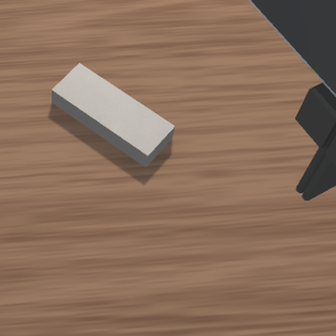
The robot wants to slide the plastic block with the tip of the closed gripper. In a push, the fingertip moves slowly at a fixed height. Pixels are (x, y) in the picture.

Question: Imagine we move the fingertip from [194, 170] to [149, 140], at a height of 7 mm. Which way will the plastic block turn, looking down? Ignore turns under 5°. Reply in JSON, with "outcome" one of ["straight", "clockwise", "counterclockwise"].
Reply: {"outcome": "straight"}
